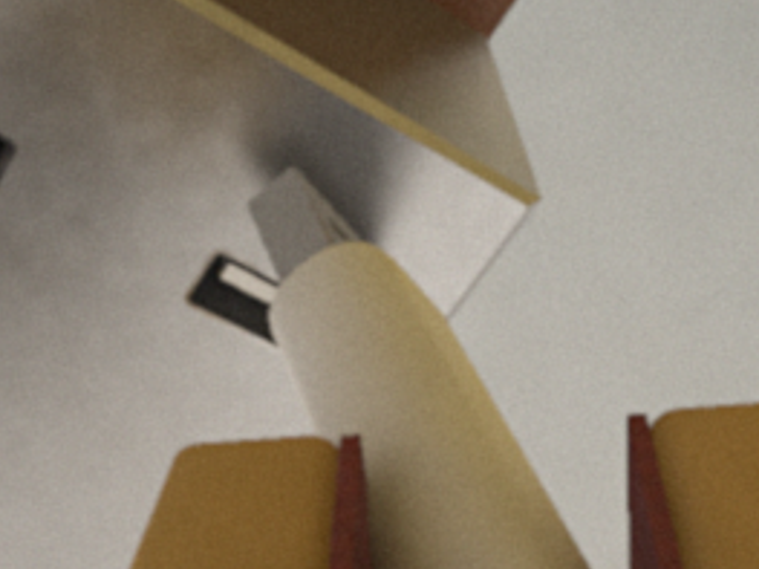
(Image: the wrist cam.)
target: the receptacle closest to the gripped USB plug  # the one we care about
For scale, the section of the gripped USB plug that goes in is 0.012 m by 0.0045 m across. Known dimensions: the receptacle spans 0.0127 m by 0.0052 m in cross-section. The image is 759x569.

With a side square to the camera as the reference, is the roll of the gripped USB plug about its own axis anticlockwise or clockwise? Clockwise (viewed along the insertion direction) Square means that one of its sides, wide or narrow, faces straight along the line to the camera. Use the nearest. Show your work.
Across its tip, its midline runs from (293, 254) to (341, 217)
Square to the camera, that would run from (290, 249) to (344, 222)
So it's rolled about 14° anticlockwise
=> Anticlockwise
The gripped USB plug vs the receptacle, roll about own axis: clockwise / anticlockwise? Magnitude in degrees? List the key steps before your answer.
Across its tip, its midline runs from (293, 254) to (341, 217)
Matched to the receptacle, that would run from (302, 260) to (333, 211)
So it's rolled about 21° clockwise
=> Clockwise, 21 degrees
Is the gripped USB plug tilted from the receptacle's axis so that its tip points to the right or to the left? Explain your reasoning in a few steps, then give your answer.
Tip at (317, 236)
30 mm back along its center line: (443, 490)
If it were straight, that would be at (330, 481)
The difference has a component of 114.8 px to the right
At about 17.33 px/mm, that's 114.8 / 17.33 = 6.6 mm
Its rear end leans asin(6.6 / 30) = 13° that way, so its tip points to the left
=> Left
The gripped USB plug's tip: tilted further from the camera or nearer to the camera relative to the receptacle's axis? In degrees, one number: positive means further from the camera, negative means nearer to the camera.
-3
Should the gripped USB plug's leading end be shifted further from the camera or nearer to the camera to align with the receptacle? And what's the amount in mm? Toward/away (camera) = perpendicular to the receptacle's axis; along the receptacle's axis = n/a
Further, 7.9 mm
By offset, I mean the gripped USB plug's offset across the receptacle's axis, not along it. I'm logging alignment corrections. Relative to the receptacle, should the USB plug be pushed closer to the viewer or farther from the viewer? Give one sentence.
It should be pushed farther from the viewer.
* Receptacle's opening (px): (273, 312)
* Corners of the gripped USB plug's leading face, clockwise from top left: (243, 202), (292, 163), (386, 267), (340, 303)
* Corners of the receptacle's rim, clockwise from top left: (217, 249), (360, 323), (325, 371), (184, 301)
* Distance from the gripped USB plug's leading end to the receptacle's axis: 8.7 mm
